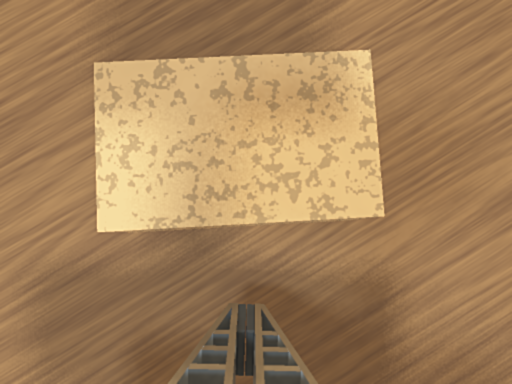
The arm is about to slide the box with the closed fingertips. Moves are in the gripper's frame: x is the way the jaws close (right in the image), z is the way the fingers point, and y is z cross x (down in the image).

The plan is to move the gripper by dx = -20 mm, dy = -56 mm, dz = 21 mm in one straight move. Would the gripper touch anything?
Yes
